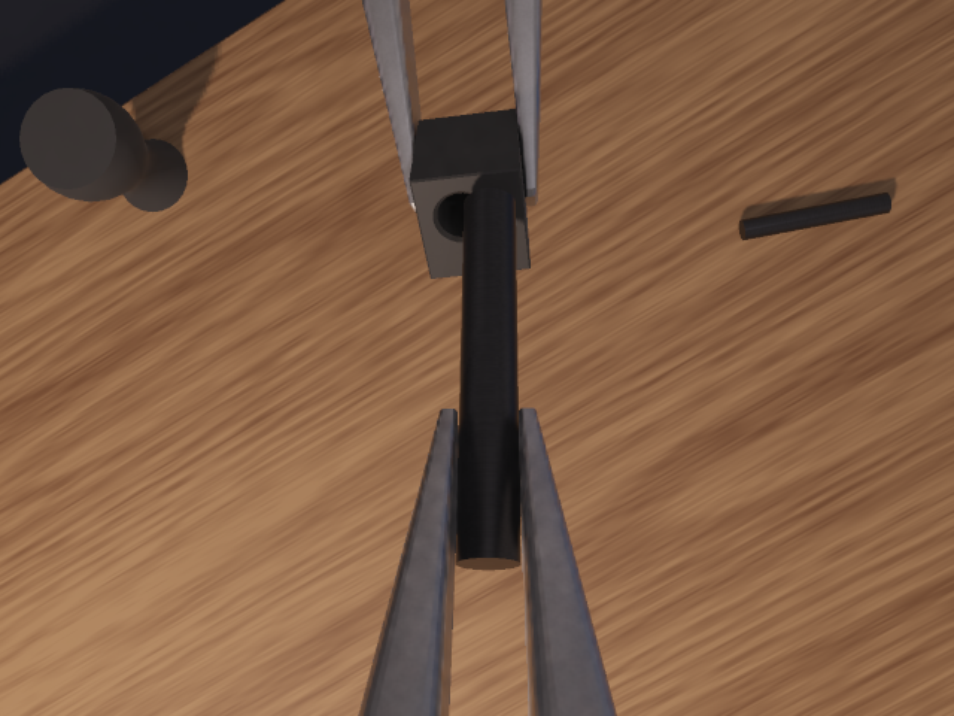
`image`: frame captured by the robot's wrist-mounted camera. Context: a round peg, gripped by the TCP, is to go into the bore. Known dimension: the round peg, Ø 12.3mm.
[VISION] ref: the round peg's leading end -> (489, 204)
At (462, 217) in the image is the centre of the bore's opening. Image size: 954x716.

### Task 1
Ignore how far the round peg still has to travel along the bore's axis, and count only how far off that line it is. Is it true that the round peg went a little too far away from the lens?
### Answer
No
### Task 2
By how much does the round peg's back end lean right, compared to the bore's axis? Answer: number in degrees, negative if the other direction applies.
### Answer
0
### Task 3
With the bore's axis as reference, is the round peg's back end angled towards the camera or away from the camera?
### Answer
Away
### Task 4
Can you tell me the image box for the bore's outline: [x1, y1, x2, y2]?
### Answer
[437, 194, 487, 239]
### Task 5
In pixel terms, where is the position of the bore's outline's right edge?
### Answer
(487, 218)
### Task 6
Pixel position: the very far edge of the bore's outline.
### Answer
(462, 239)
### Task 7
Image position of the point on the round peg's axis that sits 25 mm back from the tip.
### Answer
(489, 296)
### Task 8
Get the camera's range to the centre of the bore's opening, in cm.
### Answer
18.8 cm
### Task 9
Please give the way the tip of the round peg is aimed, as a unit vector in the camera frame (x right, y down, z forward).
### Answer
[0.00, -0.90, 0.43]
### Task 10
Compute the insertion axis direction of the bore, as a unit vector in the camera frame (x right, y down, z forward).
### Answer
[0.00, -0.67, 0.74]
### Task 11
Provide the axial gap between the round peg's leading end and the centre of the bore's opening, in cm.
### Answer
0.4
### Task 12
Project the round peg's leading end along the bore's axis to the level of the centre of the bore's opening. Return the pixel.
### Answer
(489, 195)
